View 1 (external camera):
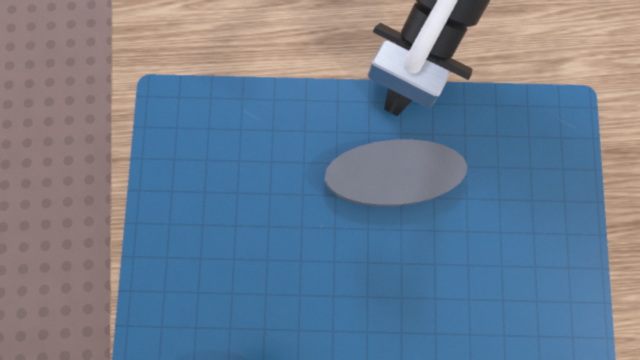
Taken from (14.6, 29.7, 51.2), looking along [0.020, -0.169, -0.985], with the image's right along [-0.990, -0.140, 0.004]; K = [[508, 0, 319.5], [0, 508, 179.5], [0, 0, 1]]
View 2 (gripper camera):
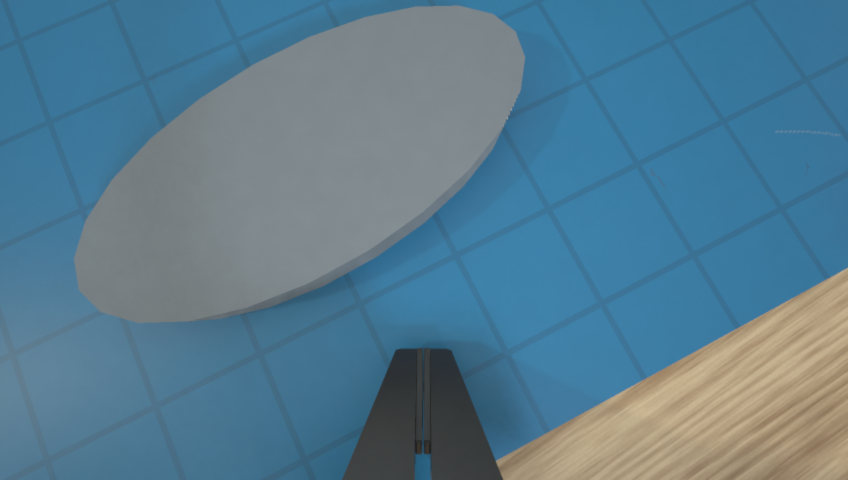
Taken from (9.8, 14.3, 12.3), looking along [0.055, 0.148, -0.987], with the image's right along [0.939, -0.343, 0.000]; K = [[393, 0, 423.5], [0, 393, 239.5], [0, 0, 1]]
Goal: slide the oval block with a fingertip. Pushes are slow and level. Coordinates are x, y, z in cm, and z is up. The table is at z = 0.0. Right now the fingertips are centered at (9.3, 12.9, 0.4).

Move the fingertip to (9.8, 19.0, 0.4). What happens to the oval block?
It slides, and turns counterclockwise by about 20° (seen from above).

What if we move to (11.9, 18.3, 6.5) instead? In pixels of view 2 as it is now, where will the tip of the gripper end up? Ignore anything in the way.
(459, 22)
